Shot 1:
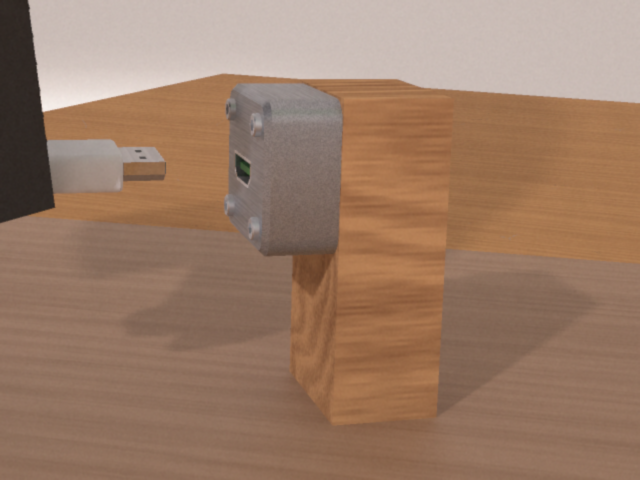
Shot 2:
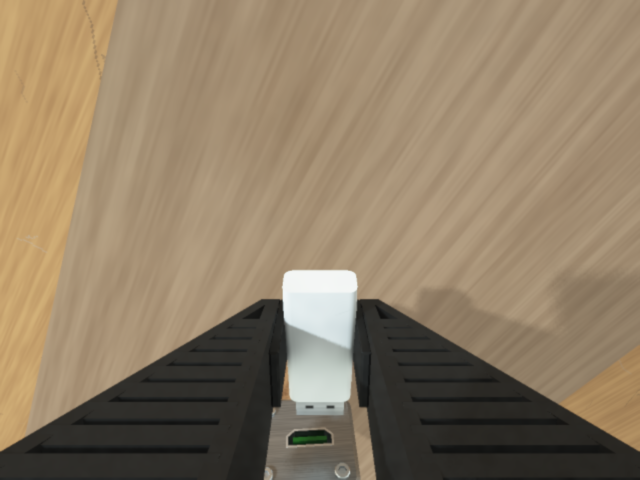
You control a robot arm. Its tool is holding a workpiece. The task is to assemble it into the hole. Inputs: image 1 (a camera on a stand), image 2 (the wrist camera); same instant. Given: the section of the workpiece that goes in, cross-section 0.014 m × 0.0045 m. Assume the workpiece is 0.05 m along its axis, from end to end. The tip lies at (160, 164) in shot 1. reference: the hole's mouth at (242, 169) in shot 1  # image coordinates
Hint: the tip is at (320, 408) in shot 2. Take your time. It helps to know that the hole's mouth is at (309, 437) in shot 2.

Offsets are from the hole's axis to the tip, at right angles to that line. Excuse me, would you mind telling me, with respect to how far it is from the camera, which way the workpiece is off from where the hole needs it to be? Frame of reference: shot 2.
Too near the camera
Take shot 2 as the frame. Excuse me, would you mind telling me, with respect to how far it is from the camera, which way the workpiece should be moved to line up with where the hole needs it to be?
Farther from the camera
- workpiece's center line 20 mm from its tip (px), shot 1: (64, 166)
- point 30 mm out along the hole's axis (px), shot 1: (100, 172)
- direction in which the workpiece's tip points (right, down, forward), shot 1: [0.96, -0.03, 0.28]
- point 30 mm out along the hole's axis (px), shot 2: (308, 379)
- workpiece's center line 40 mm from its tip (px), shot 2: (319, 312)
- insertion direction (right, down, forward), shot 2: [0.00, 0.83, 0.55]
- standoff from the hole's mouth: 16.9 mm
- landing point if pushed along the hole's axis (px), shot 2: (320, 439)
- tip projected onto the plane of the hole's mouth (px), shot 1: (239, 163)
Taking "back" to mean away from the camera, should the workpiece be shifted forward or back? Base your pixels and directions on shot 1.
forward
